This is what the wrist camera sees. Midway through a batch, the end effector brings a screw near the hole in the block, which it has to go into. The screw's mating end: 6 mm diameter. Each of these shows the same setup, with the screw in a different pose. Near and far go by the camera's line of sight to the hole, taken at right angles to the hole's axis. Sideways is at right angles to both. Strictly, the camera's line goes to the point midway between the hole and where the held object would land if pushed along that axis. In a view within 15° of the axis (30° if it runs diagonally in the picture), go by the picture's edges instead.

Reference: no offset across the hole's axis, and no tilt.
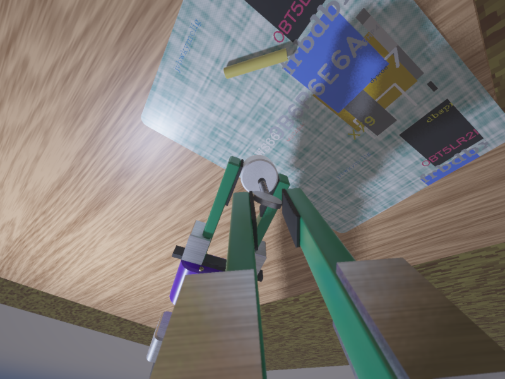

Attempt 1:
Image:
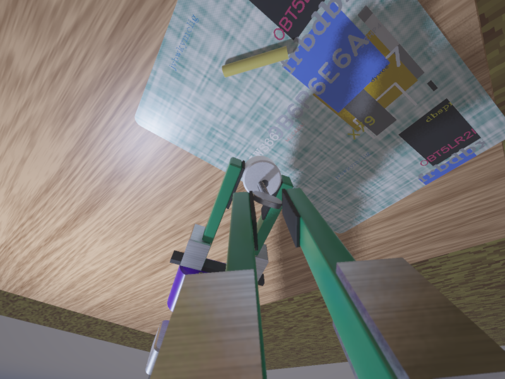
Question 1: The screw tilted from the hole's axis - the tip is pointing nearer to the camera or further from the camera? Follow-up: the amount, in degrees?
0°
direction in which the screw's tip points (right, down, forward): [-0.10, -0.30, 0.95]

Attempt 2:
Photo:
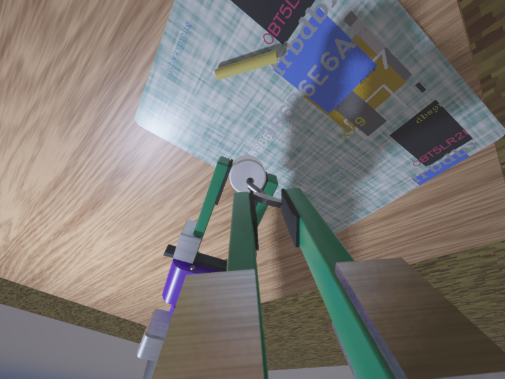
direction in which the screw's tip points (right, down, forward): [-0.35, -0.26, 0.90]

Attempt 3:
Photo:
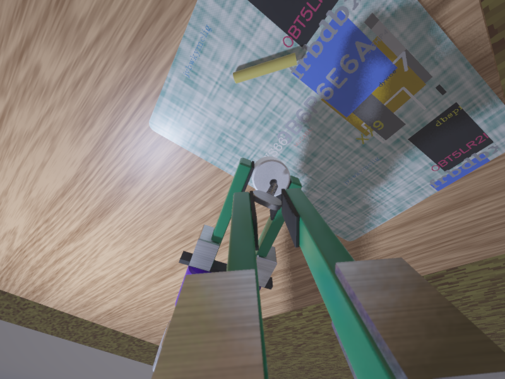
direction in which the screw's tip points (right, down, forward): [0.23, -0.27, 0.93]
